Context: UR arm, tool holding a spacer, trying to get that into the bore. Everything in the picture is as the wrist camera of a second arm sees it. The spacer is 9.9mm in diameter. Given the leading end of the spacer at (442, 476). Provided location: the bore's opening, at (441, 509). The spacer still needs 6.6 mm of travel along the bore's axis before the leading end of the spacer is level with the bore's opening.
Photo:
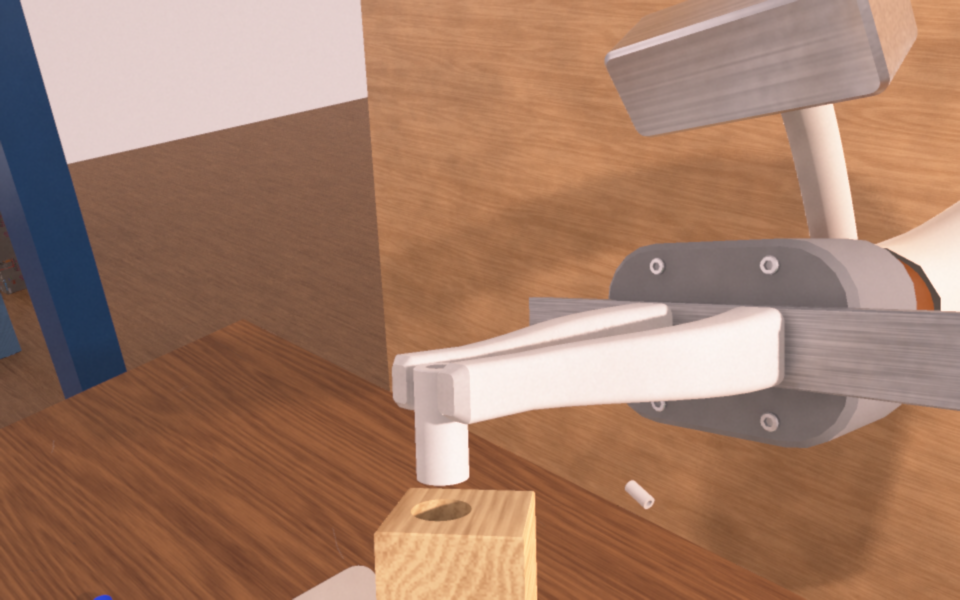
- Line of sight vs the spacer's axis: 72.2°
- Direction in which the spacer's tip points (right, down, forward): [0.03, 1.00, 0.06]
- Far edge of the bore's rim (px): (441, 499)
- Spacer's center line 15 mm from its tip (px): (440, 399)
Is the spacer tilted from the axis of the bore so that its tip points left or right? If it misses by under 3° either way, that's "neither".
neither
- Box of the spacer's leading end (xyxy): [417, 468, 468, 485]
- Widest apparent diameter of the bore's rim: 61 px
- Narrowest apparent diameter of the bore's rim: 22 px
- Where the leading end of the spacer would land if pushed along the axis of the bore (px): (443, 510)
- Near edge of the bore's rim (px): (441, 521)
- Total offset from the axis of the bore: 1 mm
